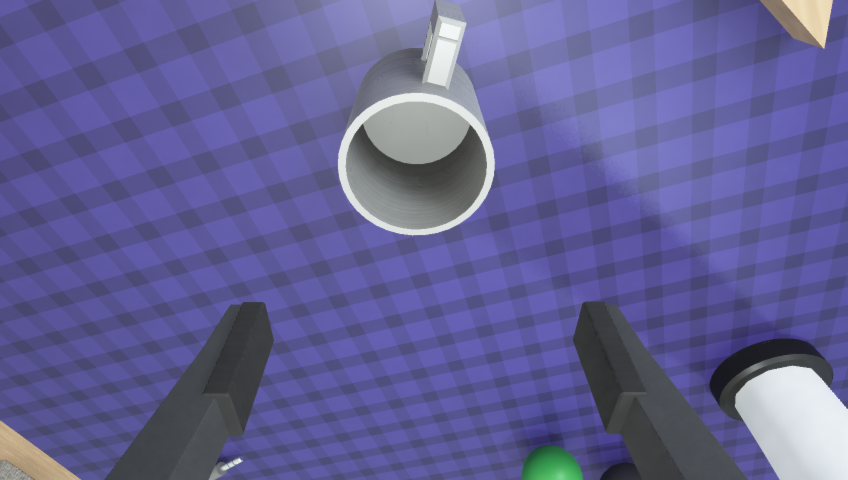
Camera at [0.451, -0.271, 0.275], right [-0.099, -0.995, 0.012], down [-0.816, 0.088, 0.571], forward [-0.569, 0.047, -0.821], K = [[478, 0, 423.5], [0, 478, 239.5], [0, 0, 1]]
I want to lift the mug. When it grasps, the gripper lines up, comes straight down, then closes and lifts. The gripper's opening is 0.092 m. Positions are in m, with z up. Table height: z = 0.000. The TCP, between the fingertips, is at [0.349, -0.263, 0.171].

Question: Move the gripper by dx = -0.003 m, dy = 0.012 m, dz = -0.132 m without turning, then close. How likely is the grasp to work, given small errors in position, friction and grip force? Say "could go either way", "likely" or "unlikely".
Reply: could go either way
